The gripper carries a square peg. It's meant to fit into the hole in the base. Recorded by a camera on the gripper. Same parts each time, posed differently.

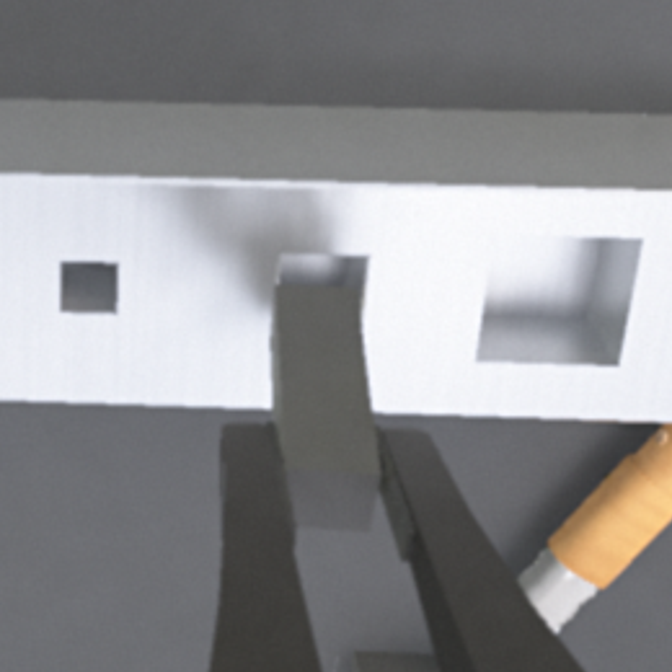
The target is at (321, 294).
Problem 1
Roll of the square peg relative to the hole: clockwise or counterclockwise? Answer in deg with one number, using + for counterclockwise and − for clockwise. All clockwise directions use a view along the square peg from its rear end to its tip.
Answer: 1

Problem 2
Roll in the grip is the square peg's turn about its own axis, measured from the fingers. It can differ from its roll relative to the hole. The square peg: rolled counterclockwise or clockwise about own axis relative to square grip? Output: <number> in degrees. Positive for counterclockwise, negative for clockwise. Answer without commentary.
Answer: 2

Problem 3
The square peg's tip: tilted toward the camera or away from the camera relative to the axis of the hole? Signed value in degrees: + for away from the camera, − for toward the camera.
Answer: -14
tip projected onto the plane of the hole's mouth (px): (306, 293)
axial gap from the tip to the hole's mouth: 6 mm

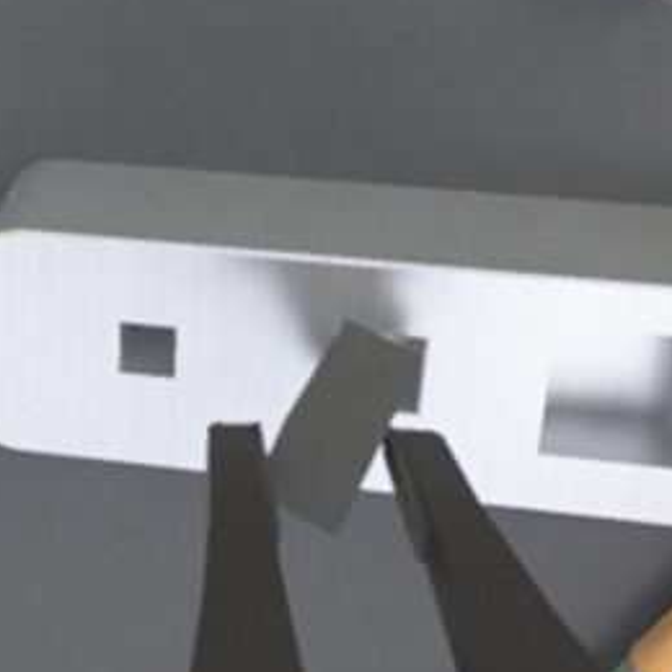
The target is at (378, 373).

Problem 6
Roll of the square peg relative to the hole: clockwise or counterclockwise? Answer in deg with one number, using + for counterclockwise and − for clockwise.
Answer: -16

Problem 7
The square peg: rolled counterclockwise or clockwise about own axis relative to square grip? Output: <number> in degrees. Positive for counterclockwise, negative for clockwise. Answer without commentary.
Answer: -17

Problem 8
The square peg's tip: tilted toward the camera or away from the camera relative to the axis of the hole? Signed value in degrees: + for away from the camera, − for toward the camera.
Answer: 5
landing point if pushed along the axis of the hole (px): (367, 353)
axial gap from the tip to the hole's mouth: 5 mm

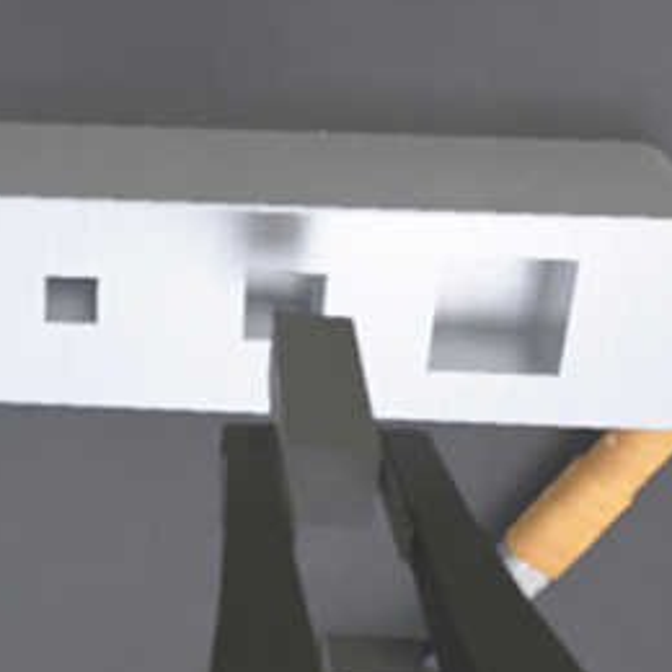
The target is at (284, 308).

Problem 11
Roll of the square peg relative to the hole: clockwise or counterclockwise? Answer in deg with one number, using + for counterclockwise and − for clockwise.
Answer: 0

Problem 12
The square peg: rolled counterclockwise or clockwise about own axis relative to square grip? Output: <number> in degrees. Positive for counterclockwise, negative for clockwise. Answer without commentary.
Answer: 0
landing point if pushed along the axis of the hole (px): (293, 281)
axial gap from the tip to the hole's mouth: 20 mm

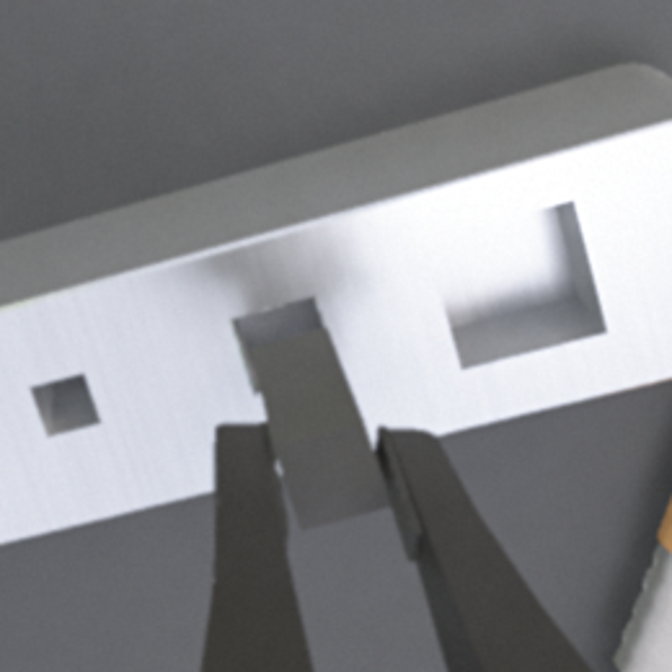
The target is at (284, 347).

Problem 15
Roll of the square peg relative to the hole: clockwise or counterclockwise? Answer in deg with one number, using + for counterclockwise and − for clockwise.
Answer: 1

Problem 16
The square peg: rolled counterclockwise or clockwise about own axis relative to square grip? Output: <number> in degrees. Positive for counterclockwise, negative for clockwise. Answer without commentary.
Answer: 20

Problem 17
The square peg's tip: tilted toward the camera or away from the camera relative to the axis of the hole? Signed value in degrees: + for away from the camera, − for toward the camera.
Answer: 3
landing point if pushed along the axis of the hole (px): (297, 362)
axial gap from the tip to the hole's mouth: 4 mm

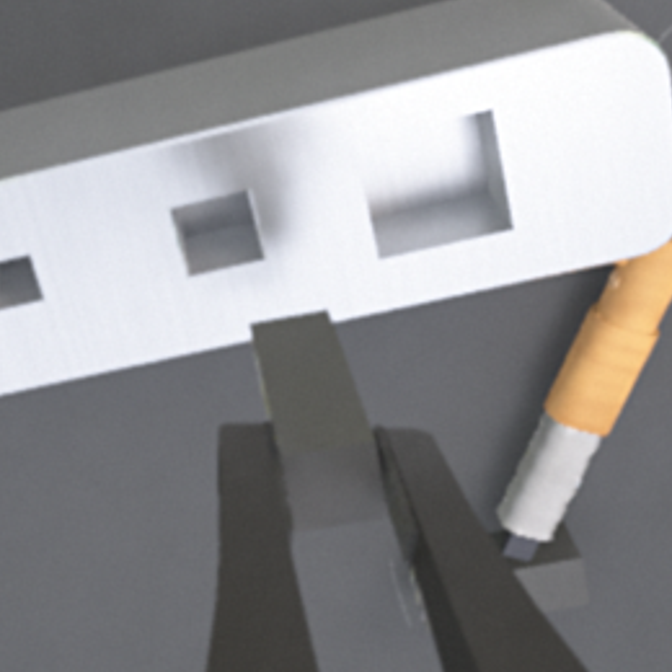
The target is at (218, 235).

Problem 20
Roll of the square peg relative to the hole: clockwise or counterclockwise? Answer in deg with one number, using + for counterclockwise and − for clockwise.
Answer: -3

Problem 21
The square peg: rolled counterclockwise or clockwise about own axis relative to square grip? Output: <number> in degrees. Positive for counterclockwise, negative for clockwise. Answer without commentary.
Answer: 13

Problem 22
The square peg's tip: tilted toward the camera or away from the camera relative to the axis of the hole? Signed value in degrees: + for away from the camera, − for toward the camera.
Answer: 0
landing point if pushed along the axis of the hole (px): (275, 278)
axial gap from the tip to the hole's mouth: 22 mm

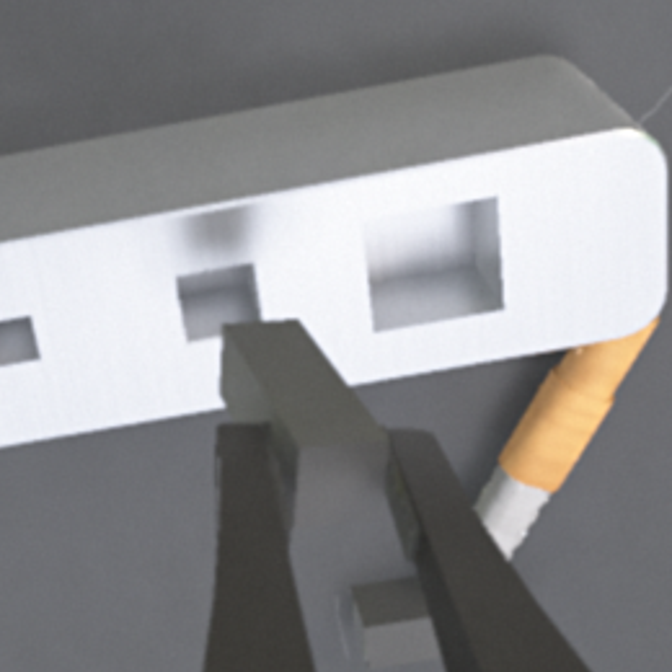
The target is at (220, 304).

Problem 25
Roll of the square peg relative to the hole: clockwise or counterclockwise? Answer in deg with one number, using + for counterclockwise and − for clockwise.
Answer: -11

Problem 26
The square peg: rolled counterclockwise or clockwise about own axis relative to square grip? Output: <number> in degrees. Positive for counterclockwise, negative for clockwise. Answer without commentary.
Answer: 1

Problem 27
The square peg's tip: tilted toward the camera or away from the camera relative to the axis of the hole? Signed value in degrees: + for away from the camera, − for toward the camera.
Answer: 2
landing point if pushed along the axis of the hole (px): (236, 286)
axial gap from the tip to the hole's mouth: 20 mm

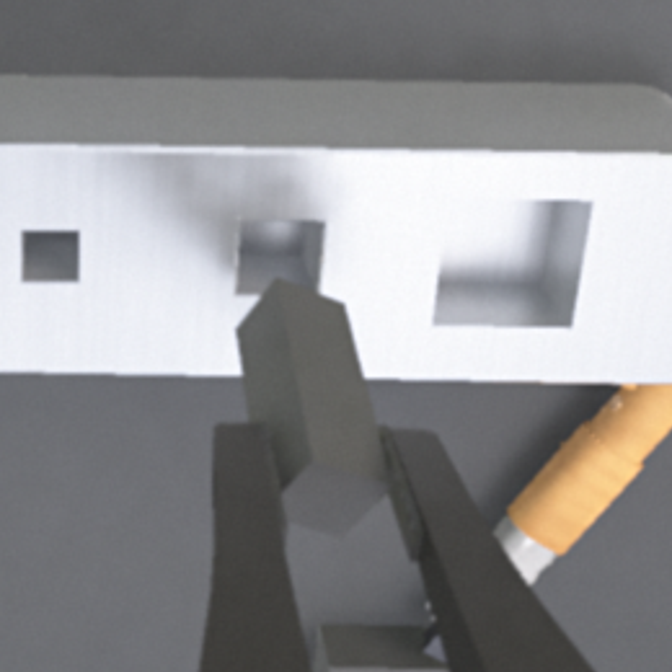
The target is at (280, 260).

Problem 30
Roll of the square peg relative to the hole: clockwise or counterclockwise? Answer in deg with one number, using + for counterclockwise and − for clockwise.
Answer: -25

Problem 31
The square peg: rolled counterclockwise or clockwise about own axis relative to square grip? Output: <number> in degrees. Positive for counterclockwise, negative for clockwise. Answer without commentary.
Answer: -26

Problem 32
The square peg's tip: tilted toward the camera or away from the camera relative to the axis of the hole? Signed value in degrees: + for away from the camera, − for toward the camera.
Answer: -15
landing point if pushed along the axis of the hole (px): (279, 283)
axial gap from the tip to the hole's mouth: 10 mm

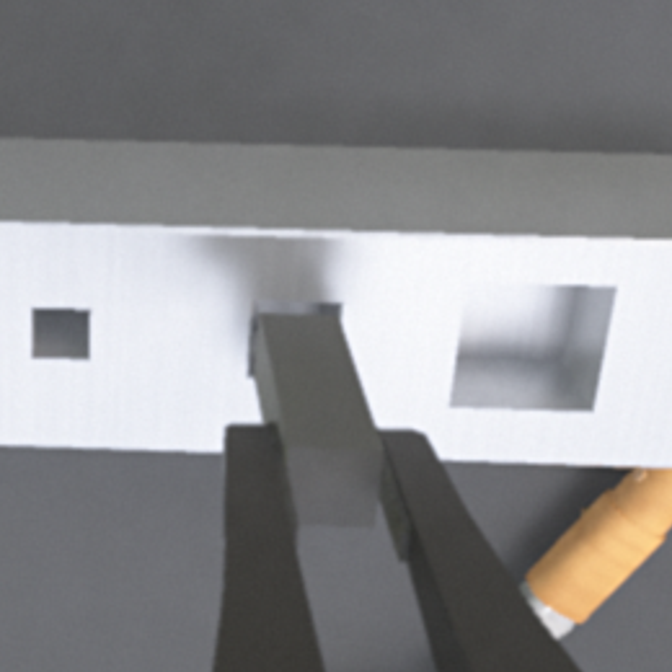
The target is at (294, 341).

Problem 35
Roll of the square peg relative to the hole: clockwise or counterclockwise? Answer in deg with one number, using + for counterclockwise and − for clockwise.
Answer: 0

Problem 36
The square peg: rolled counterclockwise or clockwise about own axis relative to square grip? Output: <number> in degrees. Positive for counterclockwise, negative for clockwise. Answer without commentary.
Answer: 0

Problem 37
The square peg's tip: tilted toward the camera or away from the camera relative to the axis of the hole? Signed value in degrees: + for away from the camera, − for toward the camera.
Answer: 0
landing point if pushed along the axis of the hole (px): (294, 341)
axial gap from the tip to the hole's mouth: 2 mm
